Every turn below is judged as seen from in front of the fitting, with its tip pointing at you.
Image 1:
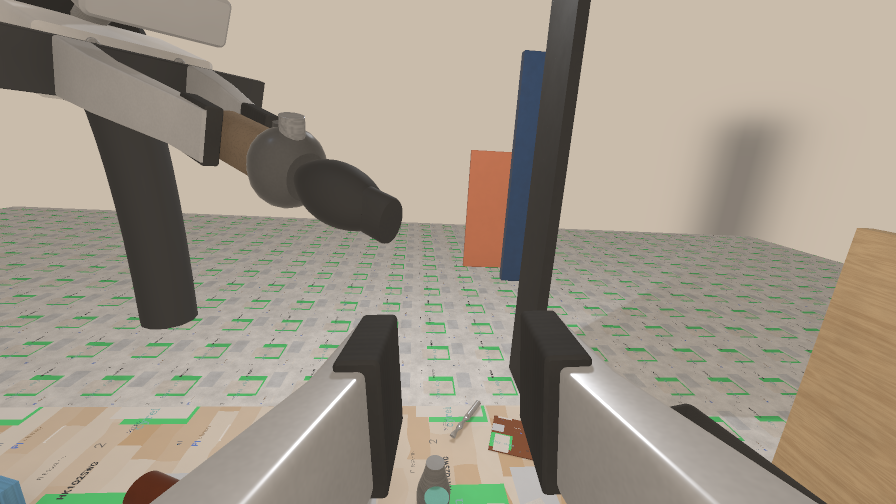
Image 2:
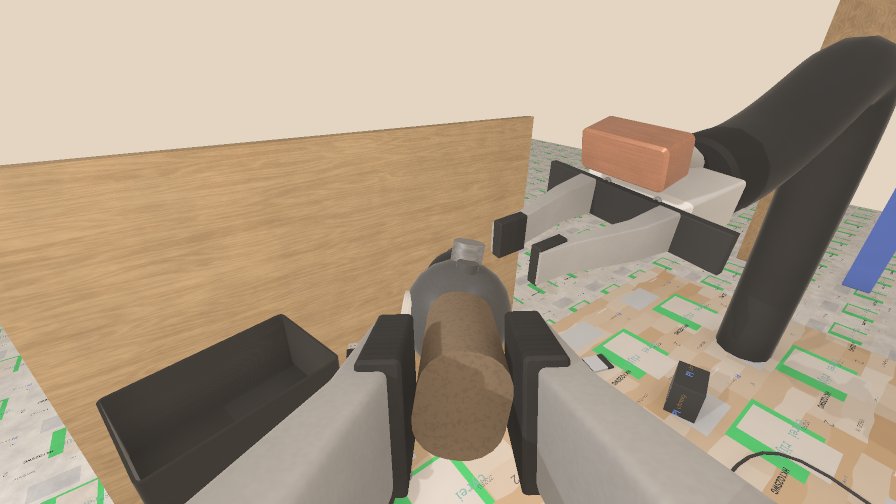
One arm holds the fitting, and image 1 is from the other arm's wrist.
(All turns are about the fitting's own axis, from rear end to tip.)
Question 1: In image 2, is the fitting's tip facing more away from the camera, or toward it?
Away
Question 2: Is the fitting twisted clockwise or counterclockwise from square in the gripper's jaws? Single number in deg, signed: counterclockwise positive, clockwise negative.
11
